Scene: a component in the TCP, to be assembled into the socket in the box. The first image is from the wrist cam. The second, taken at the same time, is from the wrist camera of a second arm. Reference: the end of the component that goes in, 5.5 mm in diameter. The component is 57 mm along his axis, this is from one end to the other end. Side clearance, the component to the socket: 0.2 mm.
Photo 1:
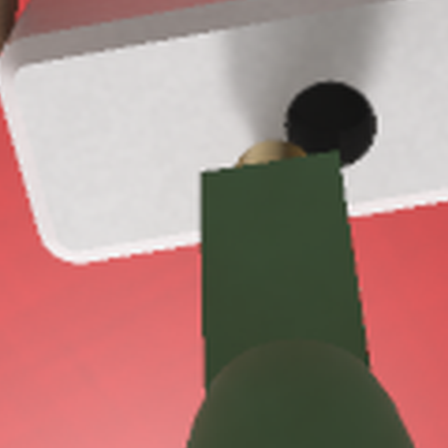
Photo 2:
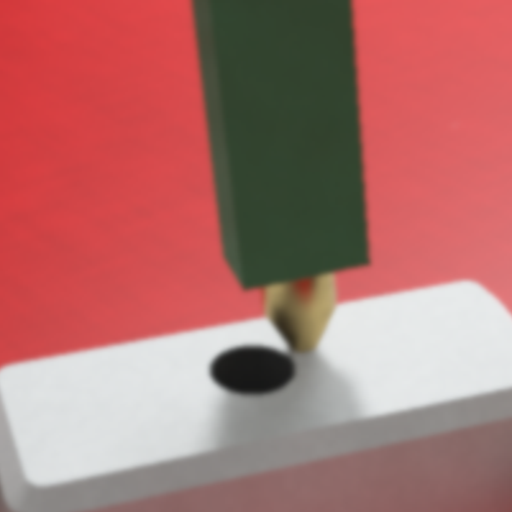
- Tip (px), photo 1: [271, 154]
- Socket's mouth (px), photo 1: [330, 125]
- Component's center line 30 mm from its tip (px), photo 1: [293, 397]
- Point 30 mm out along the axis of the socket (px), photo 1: [320, 308]
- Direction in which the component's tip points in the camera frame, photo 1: [-0.09, -0.58, 0.81]
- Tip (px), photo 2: [303, 345]
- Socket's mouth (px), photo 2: [252, 369]
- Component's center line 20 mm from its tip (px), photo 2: [278, 83]
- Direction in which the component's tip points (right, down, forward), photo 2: [0.08, 0.87, 0.49]
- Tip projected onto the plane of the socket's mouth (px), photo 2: [303, 348]
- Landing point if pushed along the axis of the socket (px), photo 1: [272, 153]

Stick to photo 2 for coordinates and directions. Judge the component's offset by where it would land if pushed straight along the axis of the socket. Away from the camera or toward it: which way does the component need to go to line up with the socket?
toward

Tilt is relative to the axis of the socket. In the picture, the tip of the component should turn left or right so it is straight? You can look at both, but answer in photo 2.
left

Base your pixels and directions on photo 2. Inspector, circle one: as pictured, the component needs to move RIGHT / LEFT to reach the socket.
Left

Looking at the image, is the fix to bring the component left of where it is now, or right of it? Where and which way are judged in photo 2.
The fix is to bring it left.

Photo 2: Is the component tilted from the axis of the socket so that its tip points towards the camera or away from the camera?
Towards

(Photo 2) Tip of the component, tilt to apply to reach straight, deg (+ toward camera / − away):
-6°
